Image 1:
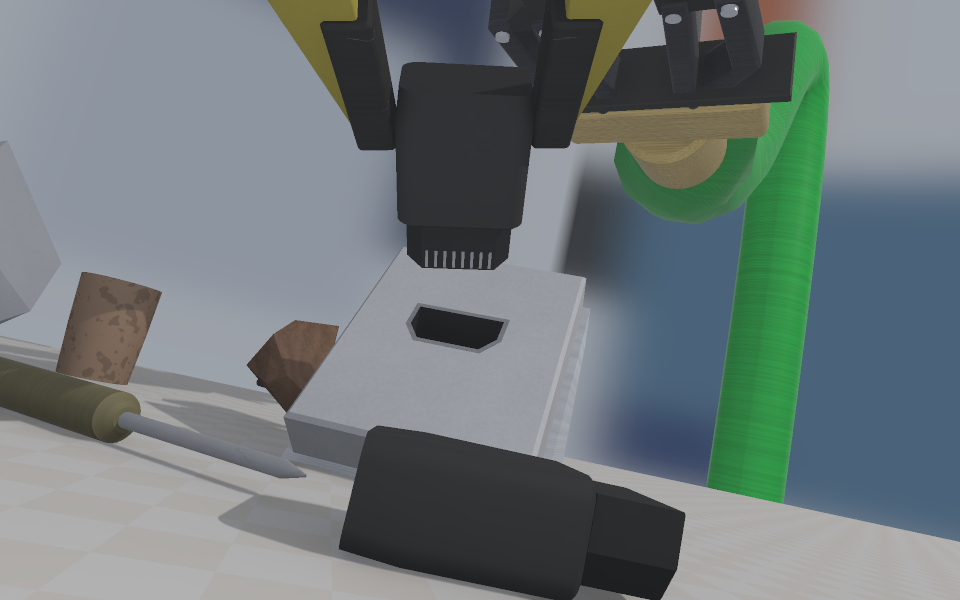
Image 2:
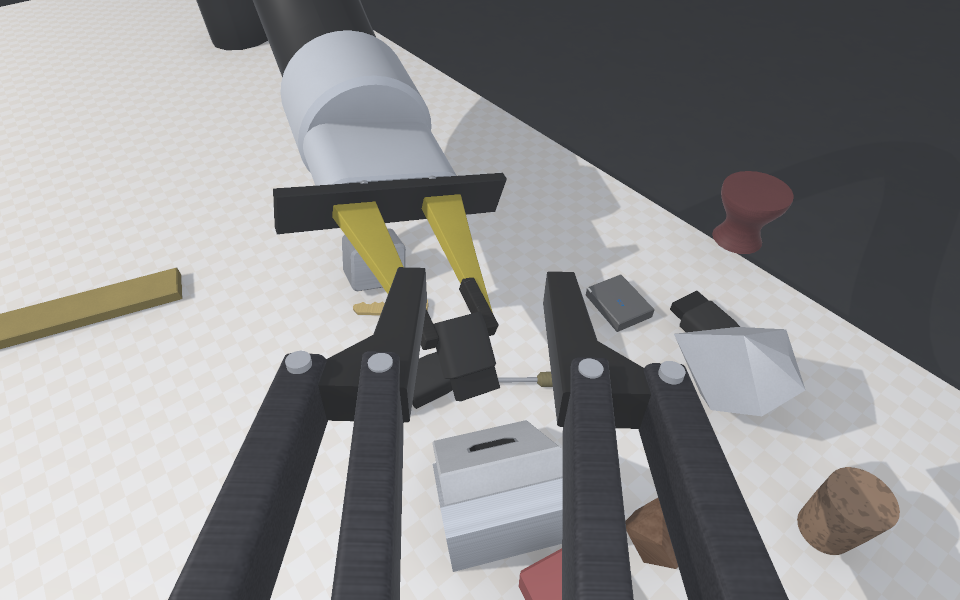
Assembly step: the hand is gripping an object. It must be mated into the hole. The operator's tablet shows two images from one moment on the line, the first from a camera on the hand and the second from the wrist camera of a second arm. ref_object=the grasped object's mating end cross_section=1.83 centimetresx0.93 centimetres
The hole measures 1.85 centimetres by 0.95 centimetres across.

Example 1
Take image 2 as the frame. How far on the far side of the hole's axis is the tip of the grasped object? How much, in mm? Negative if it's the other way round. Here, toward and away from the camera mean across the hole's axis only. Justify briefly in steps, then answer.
Image 2: tip at (476, 394), hole at (491, 444)
Image 1: tip at (457, 254), hole at (454, 328)
Let g be the gap along the axis, d the offset away from image 2's camera, and s the offset to the right in image 2
s ≈ -2.3 mm
In image 2 it looks 20.5 mm out along the axis: 0.97 g + 0.24 d = 20.5
In image 1 it looks 13.4 mm out along the axis: 0.76 g - 0.59 d + 0.28 s = 13.4
Solving: g = 20.5 mm, d = 2.6 mm
Answer: 2.6

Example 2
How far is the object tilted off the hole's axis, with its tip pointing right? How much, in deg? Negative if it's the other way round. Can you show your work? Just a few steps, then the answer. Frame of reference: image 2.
Tip at (476, 394)
30 mm back along its center line: (457, 323)
If it were straight, that would be at (462, 322)
The difference has a component of 5.0 px left
At about 2.44 px/mm, that's 5.0 / 2.44 = 2.0 mm
Its back end leans asin(2.0 / 30) = 4° that way, so its tip points right
Answer: 4

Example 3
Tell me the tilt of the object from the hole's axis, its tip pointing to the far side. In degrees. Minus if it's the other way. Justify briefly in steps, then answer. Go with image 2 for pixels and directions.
If it were straight, the object would be seen about 82° from end-on
It's seen about 82° from end-on
Its back end leans 82 - 82 = 0°
Answer: 0

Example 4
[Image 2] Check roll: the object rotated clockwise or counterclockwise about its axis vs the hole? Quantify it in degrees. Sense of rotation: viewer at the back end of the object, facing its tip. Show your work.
Across its tip, its midline runs from (456, 401) to (495, 388)
Matched to the hole, that would run from (454, 400) to (497, 388)
So it's rolled about 18° counterclockwise
Answer: Counterclockwise, 18 degrees
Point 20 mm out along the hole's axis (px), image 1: (452, 247)
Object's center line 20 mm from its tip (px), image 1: (462, 154)
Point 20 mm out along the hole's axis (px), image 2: (482, 395)
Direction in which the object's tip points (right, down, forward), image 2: [0.26, 0.97, -0.02]
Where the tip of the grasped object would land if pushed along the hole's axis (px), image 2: (485, 443)
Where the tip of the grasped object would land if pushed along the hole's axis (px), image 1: (459, 338)
